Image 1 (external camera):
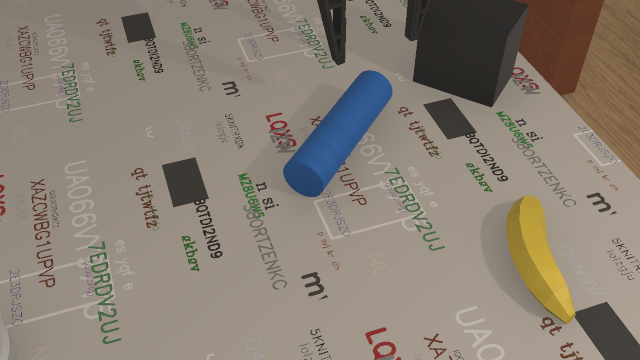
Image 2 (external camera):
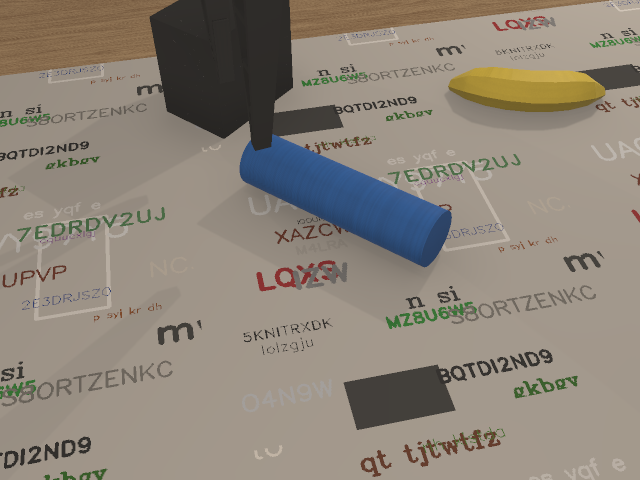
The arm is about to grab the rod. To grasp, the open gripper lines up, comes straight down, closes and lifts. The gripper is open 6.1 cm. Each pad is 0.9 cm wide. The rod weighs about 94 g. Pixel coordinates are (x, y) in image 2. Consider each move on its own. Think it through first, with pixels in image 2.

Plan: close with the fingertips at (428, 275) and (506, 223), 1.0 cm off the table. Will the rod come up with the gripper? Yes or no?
Way in: clear.
Between the pads: nothing. They close 0.3 cm to the side of it.
Answer: No

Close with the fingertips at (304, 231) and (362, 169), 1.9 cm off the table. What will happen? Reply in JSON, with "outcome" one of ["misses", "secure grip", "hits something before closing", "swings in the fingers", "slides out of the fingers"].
Way in: clear.
The fingers overlap it by 1.4 cm from their tips.
Width at the pads: 3.1 cm
Once gripped, the pads press on it about 10° from head-on.
Weight: about 94 g
Center of mass: (341, 195), 0.1 cm horizontally from the middle of where it's gripped
The pads can hold that.
Answer: {"outcome": "secure grip"}

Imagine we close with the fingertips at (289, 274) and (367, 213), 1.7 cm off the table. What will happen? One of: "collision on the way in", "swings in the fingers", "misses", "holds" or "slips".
Way in: a finger hits the rod at (367, 185).
Answer: collision on the way in

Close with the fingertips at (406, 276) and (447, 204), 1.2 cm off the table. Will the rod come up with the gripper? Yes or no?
Way in: clear.
The fingers overlap it by 2.1 cm from their tips.
Width at the pads: 3.3 cm
Once gripped, the pads press on it head-on.
Weight: about 94 g
Center of mass: (341, 195), 5.7 cm horizontally from the middle of where it's gripped
The pads can hold that.
Answer: Yes

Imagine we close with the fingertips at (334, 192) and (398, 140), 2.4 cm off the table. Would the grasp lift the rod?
Way in: a finger hits the rod at (328, 180).
Answer: No.

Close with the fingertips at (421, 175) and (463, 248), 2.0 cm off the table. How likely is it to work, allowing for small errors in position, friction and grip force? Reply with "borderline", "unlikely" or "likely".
Way in: clear.
The fingers overlap it by 1.2 cm from their tips.
They only catch its edge, so the first finger pushes it aside.
Answer: unlikely

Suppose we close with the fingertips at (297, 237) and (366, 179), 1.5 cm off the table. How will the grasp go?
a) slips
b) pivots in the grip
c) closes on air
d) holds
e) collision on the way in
Way in: clear.
The fingers overlap it by 1.9 cm from their tips.
Width at the pads: 3.3 cm
Once gripped, the pads press on it head-on.
Weight: about 94 g
Center of mass: (341, 195), 0.1 cm horizontally from the middle of where it's gripped
The pads can hold that.
Answer: d

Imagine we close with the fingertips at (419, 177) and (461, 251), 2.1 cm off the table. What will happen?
Way in: clear.
The fingers overlap it by 1.1 cm from their tips.
They meet a corner or a slope.
That's too steep for friction to hold.
Answer: It slips out as the fingers close.
